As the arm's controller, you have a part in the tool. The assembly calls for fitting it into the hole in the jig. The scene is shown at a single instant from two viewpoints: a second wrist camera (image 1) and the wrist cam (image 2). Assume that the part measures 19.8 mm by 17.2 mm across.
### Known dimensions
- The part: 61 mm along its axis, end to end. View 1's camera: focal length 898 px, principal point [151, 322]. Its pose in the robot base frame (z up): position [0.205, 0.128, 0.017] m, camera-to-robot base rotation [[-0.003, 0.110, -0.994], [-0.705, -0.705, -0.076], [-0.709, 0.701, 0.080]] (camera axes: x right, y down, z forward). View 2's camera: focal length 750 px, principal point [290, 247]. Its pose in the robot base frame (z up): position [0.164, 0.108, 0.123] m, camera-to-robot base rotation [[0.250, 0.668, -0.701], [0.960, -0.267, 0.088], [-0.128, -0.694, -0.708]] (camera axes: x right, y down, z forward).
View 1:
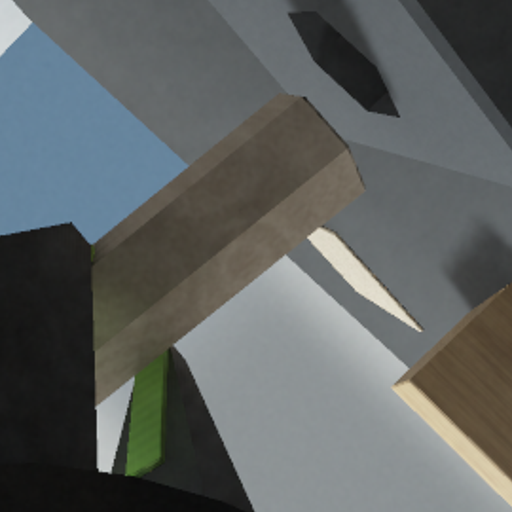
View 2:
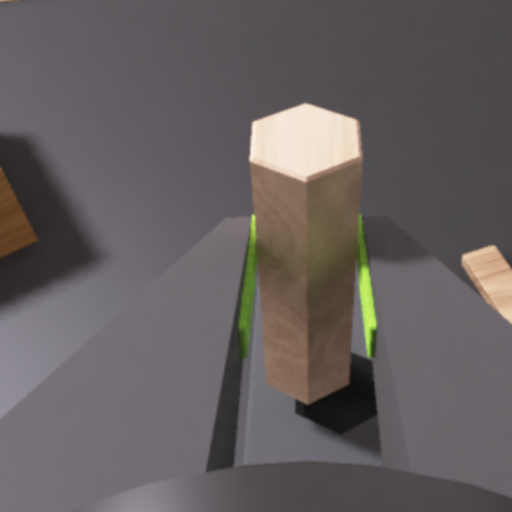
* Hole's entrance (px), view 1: [343, 64]
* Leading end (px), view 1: [324, 139]
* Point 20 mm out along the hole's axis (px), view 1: [244, 162]
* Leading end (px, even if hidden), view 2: [307, 366]
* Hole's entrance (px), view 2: [340, 388]
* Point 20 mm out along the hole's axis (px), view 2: [332, 333]
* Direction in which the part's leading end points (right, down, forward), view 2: [0.02, 0.70, 0.72]
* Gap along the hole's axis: 8.9 mm
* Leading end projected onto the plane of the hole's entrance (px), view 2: [312, 389]
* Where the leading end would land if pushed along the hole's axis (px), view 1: [367, 96]
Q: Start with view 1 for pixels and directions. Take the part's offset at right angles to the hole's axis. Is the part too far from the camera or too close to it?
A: Too far from the camera, by 2.2 mm.
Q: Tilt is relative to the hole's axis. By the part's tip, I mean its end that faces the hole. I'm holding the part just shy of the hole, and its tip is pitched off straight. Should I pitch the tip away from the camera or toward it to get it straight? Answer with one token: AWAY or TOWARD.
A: TOWARD
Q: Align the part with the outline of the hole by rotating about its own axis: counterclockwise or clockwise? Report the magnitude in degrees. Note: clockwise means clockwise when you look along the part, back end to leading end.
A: 0.9 degrees clockwise
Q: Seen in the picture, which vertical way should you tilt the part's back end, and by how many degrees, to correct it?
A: Down, 5.9°
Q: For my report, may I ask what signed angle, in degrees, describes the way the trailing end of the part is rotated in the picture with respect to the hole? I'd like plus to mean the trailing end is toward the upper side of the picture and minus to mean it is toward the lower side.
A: +5.9°
